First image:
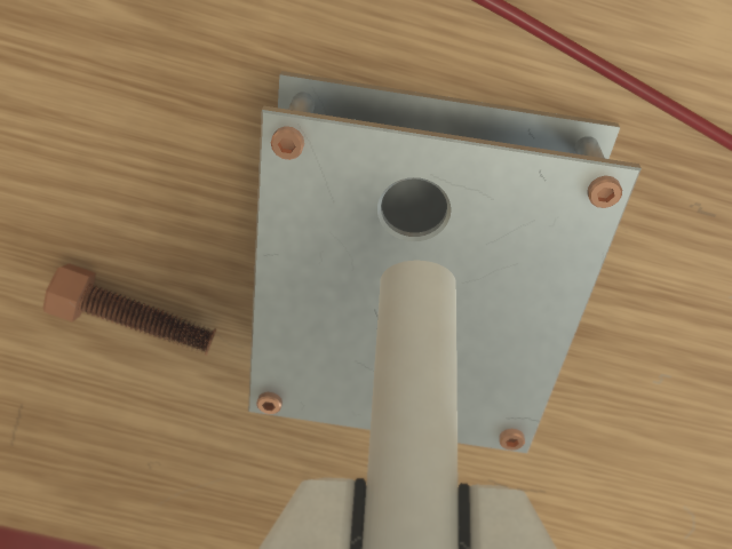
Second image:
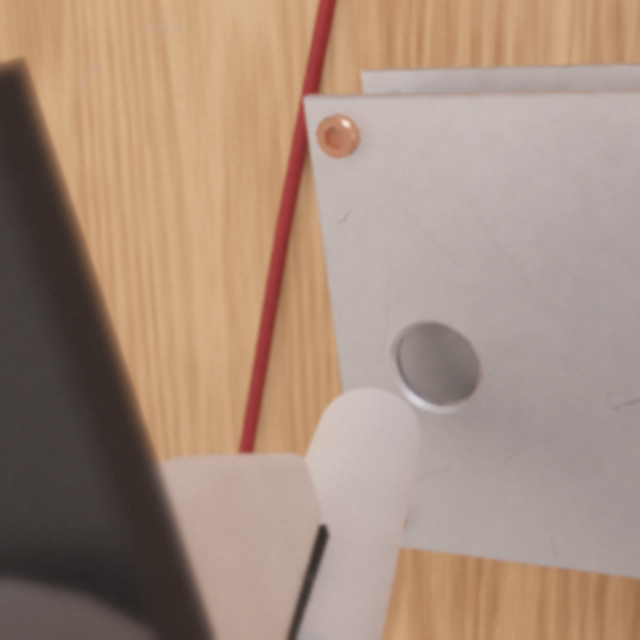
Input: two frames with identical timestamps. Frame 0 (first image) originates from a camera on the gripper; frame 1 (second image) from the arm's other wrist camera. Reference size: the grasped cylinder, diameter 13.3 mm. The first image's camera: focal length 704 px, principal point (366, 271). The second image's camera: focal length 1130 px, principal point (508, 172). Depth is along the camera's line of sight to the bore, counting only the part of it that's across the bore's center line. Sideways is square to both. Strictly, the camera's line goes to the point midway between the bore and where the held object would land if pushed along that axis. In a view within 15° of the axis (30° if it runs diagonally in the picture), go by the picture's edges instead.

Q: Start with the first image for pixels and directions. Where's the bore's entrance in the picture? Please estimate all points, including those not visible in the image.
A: (413, 210)

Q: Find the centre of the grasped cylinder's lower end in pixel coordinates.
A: (417, 283)

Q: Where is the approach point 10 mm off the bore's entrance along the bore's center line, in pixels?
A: (412, 237)

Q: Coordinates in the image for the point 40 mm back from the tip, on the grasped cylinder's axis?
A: (411, 512)

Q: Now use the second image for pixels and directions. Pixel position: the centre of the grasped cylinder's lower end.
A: (369, 436)

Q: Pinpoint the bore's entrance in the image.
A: (435, 367)

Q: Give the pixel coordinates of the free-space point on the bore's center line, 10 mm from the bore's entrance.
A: (408, 398)

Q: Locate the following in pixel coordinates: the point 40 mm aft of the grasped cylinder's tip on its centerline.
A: (312, 624)

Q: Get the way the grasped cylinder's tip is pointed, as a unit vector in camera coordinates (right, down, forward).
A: [0.01, -0.22, 0.98]

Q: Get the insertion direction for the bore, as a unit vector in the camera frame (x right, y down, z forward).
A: [0.33, -0.27, 0.90]

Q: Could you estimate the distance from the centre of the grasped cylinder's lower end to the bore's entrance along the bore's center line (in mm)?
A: 23.5 mm

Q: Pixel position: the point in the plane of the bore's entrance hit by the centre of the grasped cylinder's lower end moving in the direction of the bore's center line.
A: (439, 359)

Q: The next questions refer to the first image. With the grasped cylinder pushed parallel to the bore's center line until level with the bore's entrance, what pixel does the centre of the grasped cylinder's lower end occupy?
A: (420, 214)

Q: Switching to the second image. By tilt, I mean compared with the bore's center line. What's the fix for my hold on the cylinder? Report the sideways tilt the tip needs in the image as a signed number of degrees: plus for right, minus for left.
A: 11.3°

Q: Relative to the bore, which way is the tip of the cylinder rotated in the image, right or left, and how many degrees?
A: Left, 11.3 degrees

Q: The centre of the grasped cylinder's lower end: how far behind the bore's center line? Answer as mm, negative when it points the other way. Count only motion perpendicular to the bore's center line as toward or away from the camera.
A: -1.5

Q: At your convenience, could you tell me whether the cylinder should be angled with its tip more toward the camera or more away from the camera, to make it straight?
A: Toward
